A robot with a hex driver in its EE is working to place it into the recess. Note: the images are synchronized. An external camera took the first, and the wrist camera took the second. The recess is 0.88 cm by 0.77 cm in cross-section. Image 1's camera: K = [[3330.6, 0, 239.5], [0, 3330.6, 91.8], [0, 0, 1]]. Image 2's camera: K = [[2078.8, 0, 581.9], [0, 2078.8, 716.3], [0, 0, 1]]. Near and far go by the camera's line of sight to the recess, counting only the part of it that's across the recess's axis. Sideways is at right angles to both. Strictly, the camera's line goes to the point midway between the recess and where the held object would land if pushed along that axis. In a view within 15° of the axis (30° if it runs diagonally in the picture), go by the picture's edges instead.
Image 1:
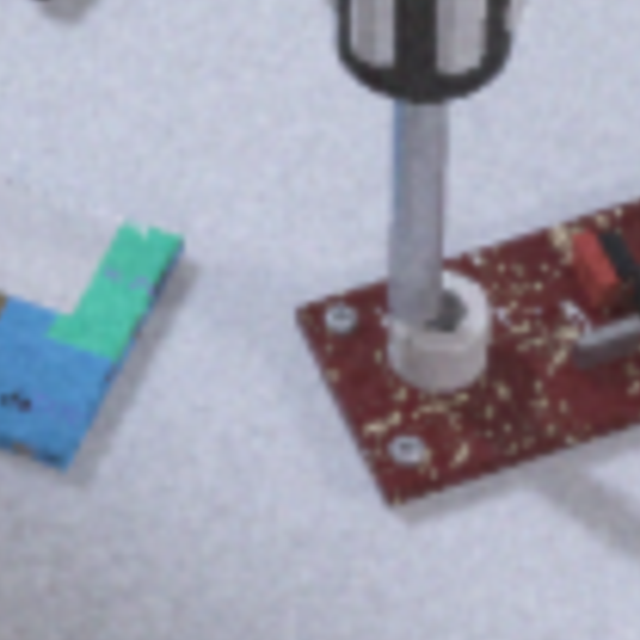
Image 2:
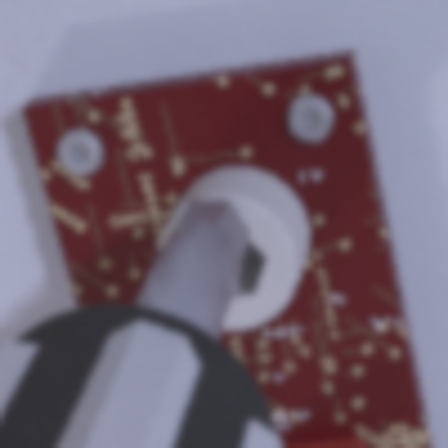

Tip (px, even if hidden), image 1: (414, 308)
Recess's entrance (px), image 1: (440, 309)
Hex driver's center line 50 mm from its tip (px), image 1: (421, 82)
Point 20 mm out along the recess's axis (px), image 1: (447, 229)
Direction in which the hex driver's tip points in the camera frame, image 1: [0.02, 0.68, 0.74]
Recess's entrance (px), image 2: (227, 264)
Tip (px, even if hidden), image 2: (213, 231)
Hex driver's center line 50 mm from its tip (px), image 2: (144, 406)
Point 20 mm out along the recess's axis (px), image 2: (195, 327)
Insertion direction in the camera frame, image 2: [0.01, -0.51, 0.86]
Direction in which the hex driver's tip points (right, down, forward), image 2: [-0.04, -0.50, 0.86]
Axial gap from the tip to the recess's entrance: 2.7 mm
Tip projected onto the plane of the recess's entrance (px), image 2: (217, 223)
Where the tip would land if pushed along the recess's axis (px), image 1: (413, 318)
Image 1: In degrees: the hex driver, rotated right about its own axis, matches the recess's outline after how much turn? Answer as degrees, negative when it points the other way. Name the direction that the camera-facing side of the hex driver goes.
8
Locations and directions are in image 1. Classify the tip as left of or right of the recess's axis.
Left
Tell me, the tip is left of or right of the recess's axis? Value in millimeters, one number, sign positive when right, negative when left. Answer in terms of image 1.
-4.0
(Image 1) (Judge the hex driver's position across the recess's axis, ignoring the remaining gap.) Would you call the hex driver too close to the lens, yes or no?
Yes
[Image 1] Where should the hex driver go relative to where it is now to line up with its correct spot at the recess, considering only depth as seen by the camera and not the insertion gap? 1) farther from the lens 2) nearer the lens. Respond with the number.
1
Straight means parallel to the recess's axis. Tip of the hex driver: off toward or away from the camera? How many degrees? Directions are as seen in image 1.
Toward, 3°
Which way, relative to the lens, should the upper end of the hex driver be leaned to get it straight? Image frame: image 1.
Toward the lens
